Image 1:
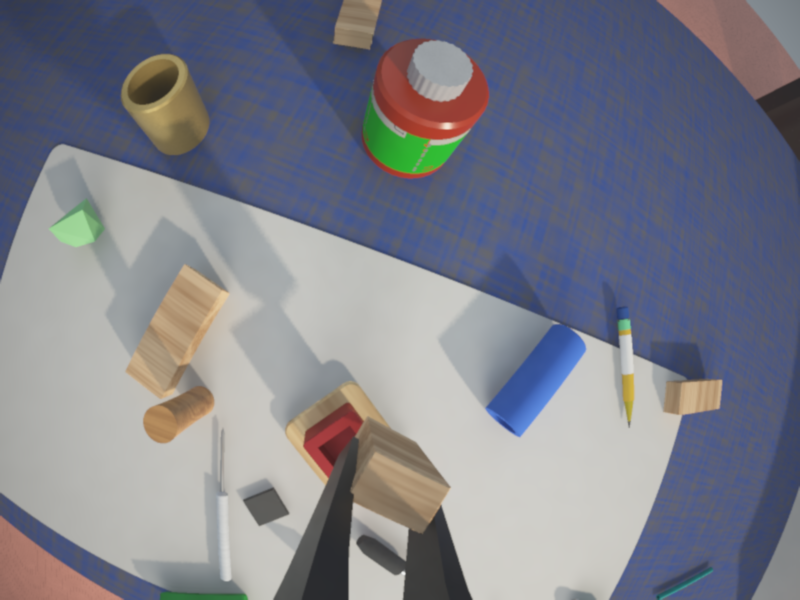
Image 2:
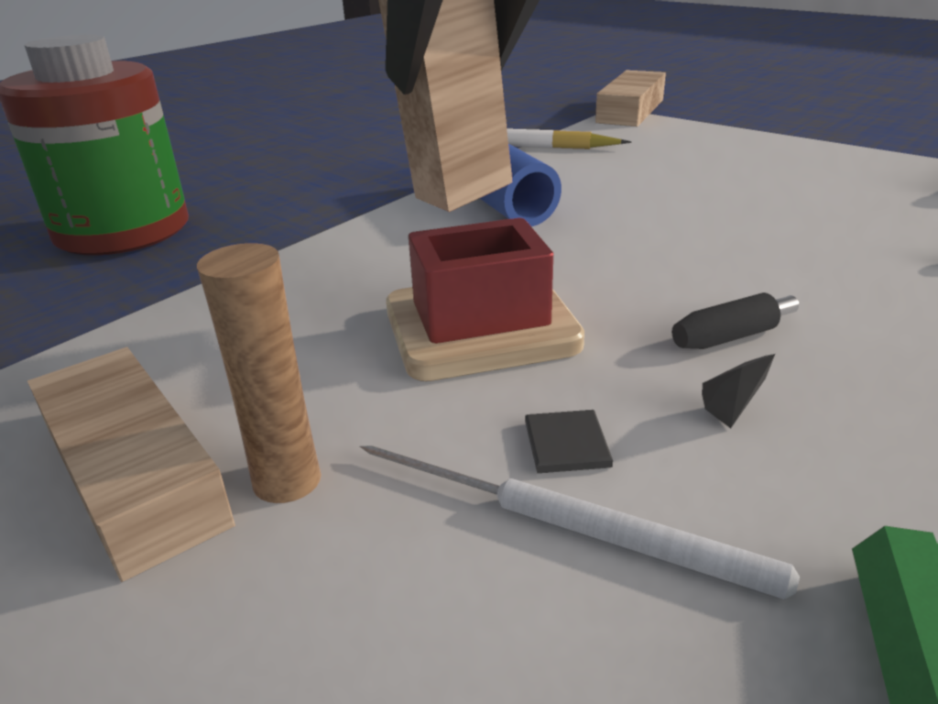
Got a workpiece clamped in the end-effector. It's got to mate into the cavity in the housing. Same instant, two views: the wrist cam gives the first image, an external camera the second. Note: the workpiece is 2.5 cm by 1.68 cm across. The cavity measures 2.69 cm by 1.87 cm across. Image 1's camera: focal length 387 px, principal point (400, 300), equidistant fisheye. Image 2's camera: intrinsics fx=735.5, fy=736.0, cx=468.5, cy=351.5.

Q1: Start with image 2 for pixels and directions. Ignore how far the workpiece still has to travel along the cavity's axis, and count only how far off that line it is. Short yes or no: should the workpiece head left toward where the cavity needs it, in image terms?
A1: No
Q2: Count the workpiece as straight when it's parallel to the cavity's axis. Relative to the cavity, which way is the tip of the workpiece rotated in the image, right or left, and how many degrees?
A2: Right, 5.6 degrees
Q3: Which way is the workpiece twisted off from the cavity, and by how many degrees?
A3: Counterclockwise, 24.8°
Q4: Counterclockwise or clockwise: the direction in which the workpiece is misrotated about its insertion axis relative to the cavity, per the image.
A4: counterclockwise
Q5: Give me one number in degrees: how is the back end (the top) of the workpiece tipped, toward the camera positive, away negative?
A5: +3.2°
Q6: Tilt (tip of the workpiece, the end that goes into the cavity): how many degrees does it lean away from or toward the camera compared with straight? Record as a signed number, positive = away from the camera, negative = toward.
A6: 3.2°
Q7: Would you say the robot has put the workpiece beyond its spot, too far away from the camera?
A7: Yes
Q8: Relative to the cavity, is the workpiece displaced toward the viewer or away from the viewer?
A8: Away from the viewer
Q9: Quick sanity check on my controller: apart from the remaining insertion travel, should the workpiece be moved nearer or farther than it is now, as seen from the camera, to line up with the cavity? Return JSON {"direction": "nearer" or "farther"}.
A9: {"direction": "nearer"}
